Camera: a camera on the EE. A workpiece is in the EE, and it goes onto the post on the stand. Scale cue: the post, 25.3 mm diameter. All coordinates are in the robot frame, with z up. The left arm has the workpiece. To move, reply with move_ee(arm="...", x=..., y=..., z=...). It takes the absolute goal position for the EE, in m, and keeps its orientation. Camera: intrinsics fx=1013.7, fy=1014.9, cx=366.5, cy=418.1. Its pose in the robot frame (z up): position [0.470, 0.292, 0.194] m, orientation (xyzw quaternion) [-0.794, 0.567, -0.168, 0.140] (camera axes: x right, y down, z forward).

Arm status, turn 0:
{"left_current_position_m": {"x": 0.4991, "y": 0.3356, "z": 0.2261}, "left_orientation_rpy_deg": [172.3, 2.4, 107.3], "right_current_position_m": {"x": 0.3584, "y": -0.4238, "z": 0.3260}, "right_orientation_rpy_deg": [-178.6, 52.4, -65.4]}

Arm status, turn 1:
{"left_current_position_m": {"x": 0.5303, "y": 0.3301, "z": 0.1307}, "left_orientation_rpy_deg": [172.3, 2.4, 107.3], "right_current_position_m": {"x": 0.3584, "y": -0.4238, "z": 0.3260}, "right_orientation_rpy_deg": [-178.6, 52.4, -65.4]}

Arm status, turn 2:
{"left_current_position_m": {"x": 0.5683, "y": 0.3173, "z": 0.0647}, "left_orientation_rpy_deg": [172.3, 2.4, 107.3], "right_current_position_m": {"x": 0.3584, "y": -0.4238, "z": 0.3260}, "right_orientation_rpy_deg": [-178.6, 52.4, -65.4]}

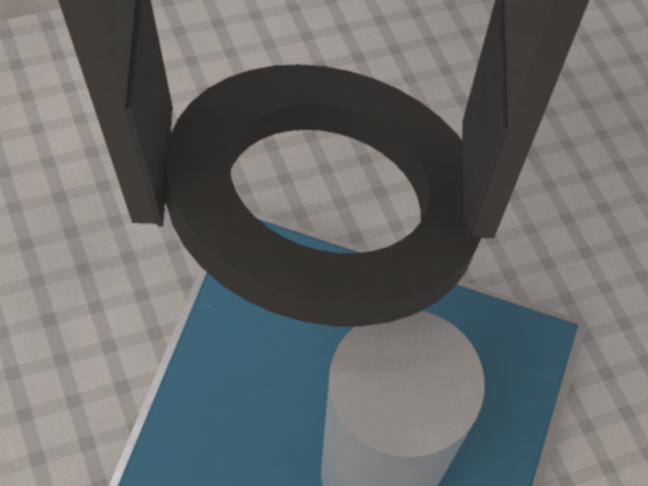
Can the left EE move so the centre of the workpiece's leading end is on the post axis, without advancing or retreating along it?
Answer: move_ee(arm="left", x=0.5470, y=0.2957, z=0.0617)
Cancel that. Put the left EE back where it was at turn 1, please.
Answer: move_ee(arm="left", x=0.5303, y=0.3301, z=0.1307)
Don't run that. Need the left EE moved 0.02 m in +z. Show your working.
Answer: Now at {"x": 0.5683, "y": 0.3173, "z": 0.0647}
Move by {"x": 0.0000, "y": 0.0000, "z": 0.0200}
x: 0.5683 + 0.0000 = 0.5683
y: 0.3173 + 0.0000 = 0.3173
z: 0.0647 + 0.0200 = 0.0847
=> move_ee(arm="left", x=0.5683, y=0.3173, z=0.0847)
